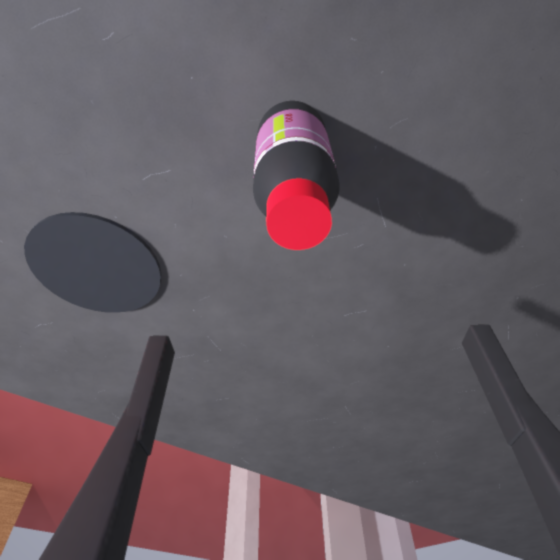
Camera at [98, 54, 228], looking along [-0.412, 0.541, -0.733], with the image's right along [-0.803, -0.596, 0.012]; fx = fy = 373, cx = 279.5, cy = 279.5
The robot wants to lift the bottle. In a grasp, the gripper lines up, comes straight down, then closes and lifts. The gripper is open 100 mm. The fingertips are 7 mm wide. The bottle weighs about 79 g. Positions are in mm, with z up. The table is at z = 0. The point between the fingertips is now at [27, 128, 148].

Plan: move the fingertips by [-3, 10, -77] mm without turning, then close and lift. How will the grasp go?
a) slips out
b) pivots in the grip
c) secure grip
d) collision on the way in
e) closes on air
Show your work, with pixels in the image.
Open fingertips: [198, 235] and [394, 228]
Their height above the table: 72 mm
Way in: clear.
The fingers overlap it by 2 mm from their tips.
They meet a corner or a slope.
That's too steep for friction to hold.
Answer: a
